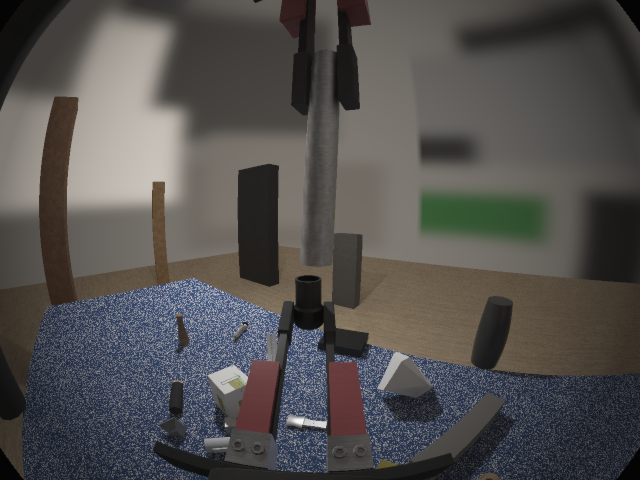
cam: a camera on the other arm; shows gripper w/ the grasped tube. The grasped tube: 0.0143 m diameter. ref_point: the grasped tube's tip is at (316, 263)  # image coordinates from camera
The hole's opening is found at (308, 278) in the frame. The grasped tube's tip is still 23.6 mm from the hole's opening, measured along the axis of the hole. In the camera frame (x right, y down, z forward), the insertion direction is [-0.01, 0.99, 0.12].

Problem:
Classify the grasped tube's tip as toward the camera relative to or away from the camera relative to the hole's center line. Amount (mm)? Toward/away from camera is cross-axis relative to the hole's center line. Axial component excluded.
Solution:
Unclear from this view: probably between 61.0 mm toward and 50.0 mm toward. A closer look or another angle would help.

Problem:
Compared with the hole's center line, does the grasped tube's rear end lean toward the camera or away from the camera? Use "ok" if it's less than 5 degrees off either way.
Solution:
ok

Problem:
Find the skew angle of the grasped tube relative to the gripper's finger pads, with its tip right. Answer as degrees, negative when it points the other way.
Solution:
-2

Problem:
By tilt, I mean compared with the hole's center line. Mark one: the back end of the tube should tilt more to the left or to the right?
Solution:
left

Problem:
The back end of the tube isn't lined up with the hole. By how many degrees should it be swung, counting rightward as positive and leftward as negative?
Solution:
-3°

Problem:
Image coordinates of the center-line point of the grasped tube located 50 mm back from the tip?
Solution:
(321, 151)

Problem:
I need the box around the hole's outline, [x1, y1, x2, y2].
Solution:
[297, 275, 319, 281]

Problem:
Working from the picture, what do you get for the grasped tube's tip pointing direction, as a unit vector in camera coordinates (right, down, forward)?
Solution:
[-0.05, 0.99, 0.11]

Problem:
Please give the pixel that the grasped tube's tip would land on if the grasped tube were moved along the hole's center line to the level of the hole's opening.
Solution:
(316, 311)

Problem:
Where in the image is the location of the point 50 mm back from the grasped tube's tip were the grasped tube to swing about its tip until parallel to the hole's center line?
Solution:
(316, 150)
